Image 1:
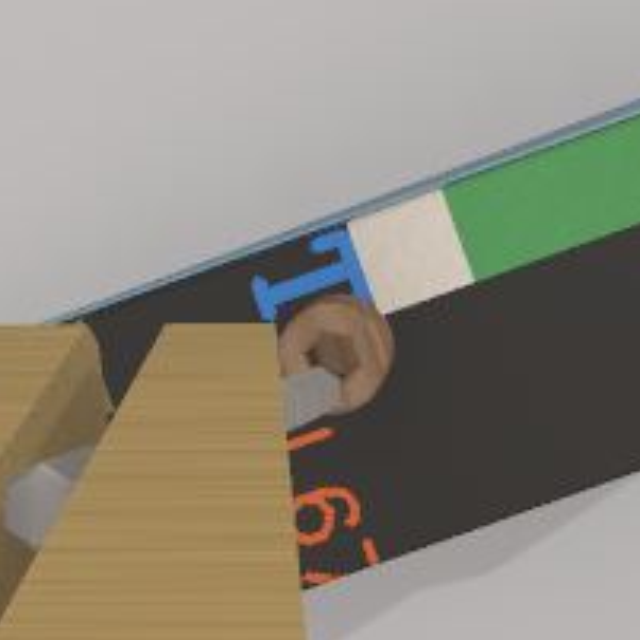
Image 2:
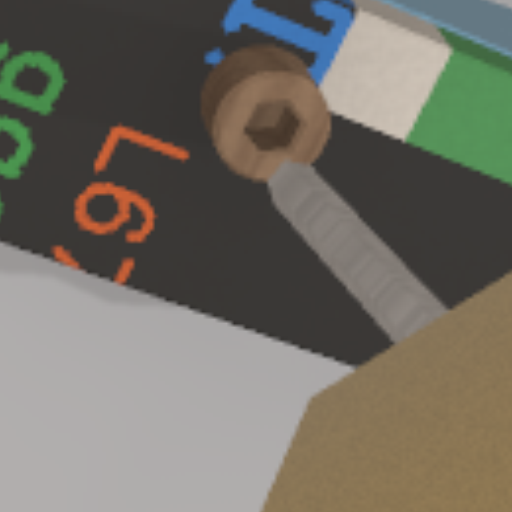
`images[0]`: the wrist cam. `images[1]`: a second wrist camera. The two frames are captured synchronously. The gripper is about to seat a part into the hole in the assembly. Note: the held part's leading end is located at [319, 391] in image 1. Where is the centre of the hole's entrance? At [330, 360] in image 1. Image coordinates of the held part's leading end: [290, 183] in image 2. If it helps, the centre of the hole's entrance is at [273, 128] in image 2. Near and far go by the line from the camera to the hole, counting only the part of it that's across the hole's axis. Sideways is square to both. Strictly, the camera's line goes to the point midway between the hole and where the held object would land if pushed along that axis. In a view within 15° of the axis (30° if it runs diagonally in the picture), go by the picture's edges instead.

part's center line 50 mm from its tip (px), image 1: [117, 474]
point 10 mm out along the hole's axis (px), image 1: [310, 385]
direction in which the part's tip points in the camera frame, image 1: [0.08, 0.15, 0.98]
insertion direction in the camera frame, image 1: [0.04, 0.03, 1.00]
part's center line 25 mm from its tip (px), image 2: [396, 299]
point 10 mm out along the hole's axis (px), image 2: [302, 184]
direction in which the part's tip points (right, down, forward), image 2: [-0.36, -0.32, 0.88]
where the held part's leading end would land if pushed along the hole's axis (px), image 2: [268, 139]
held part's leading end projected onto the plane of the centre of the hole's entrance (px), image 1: [334, 370]
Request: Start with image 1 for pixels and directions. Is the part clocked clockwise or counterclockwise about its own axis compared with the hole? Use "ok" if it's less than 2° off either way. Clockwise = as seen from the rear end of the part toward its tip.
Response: clockwise
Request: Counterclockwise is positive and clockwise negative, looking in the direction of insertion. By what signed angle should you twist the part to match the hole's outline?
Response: +19°
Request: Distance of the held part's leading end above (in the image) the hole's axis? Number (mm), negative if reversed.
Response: -0.9
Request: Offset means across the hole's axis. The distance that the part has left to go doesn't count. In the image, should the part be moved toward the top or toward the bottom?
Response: Top
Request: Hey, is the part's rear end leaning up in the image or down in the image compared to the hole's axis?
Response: up
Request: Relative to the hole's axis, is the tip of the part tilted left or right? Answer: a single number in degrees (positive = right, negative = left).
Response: 3
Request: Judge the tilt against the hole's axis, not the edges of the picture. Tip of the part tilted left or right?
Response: Right
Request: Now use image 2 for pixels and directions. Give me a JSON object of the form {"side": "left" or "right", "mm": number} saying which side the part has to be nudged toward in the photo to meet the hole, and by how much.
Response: {"side": "right", "mm": 0.7}
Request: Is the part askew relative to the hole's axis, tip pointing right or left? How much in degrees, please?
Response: left, 6°
